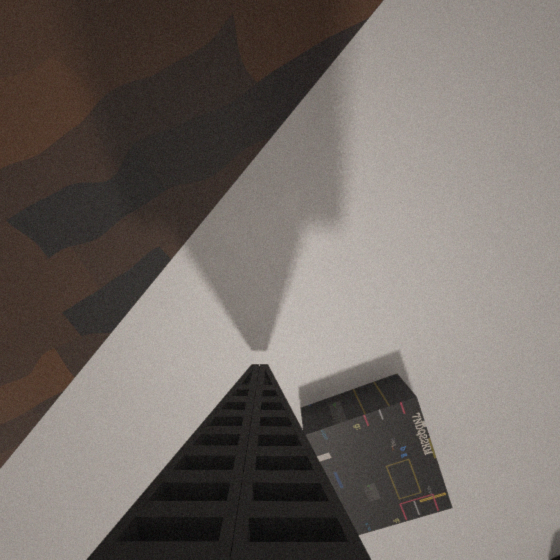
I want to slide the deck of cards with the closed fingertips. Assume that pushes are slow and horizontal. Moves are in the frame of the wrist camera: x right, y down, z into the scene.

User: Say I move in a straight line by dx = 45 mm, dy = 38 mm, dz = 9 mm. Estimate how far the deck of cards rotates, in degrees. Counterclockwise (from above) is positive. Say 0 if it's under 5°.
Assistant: 0
